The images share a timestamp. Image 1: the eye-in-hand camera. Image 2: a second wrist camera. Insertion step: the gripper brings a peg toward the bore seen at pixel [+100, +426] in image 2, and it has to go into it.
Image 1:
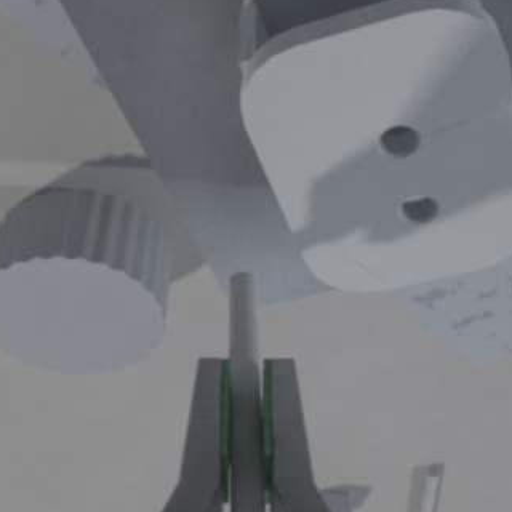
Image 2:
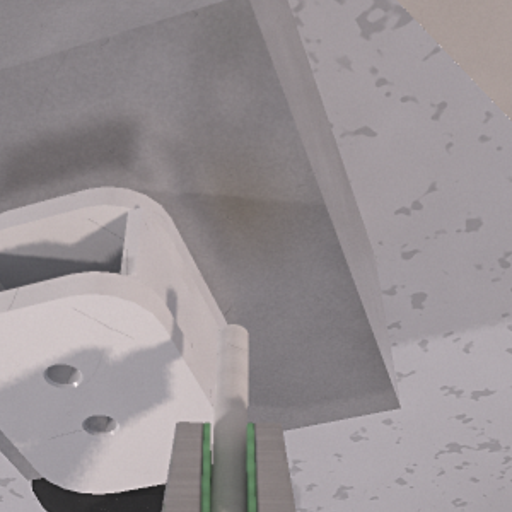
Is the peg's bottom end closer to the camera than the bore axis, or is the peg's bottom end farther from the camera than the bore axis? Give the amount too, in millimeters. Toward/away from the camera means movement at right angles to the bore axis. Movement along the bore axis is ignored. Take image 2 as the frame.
Closer, 34.1 mm
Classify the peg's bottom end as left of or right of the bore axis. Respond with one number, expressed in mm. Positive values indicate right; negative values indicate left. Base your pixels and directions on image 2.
23.3
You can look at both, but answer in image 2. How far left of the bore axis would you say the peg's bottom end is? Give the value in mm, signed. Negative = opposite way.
-23.3
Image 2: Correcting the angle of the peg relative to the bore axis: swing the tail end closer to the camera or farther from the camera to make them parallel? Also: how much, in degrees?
Farther, 2°
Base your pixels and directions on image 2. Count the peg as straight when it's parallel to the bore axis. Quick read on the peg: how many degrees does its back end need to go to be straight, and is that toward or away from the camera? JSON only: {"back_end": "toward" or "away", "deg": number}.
{"back_end": "away", "deg": 2}
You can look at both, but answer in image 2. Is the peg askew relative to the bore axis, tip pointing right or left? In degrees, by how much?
Right, 2°
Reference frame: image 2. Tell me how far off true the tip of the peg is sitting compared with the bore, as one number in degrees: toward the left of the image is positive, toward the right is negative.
-2°
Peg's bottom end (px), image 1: (242, 280)
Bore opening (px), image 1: (398, 142)
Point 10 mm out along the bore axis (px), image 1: (407, 183)
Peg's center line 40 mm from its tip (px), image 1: (247, 488)
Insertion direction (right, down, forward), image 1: [0.01, -0.65, 0.76]
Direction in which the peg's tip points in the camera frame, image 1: [-0.02, -0.68, 0.73]
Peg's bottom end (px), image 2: (232, 334)
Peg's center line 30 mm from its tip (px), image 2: (229, 488)
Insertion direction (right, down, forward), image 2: [0.01, -0.66, 0.75]
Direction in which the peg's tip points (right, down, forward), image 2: [0.03, -0.62, 0.78]
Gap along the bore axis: 3.0 mm
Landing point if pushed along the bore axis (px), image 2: (232, 321)
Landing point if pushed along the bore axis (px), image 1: (242, 268)
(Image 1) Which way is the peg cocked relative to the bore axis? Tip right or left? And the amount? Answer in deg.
Left, 1°
